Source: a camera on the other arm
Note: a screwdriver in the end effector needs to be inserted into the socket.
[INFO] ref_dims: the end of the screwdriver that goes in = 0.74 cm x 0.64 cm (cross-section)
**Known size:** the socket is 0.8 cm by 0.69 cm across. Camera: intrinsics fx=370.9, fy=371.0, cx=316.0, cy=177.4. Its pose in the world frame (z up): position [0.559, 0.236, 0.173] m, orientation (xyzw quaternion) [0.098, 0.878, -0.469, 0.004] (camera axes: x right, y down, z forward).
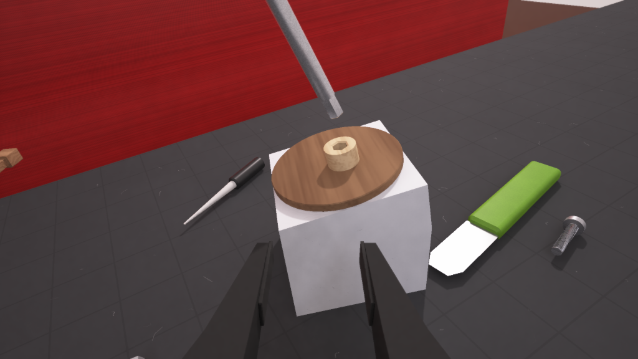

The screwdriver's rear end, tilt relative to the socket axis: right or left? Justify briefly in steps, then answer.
Leading end at (336, 114)
30 mm back along its center line: (306, 56)
If it were straight, that would be at (321, 50)
The difference has a component of 16.0 px left
At about 2.43 px/mm, that's 16.0 / 2.43 = 6.6 mm
Its rear end leans asin(6.6 / 30) = 13° that way, so its leading end points right
Answer: Left
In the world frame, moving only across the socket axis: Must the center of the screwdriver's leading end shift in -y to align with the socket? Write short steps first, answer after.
Move right ≈ -2.1 mm, along [-0.98, 0.10, 0.15]
Move away from the camera ≈ 3.0 mm, along [-0.10, -0.99, 0.02]
y: -2.1 × 0.1 + 3.0 × -0.99 = -3.2 mm
Answer: Yes
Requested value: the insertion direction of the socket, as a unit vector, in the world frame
[-0.15, 0.00, -0.99]
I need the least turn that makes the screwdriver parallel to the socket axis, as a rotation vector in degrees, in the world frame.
[0, -13, 0]
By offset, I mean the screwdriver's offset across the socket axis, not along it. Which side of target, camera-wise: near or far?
Near.
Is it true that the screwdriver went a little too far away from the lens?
No
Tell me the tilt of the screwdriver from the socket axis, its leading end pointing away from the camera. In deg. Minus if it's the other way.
1
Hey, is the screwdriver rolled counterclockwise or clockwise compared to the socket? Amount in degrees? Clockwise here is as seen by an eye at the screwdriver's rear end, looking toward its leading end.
Unclear from this view: somewhere between 15° clockwise and 15° counterclockwise. I'd look again from closer, or from another side.
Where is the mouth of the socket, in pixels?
(339, 145)
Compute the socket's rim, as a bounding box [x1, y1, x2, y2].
[332, 141, 346, 149]
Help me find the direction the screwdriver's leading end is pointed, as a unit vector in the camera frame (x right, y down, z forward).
[0.45, 0.70, 0.55]
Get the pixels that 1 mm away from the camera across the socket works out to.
1.0
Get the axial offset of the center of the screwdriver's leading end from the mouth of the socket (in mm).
18.0
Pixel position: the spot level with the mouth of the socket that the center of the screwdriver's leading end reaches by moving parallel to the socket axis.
(344, 147)
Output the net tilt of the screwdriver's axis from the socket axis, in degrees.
13
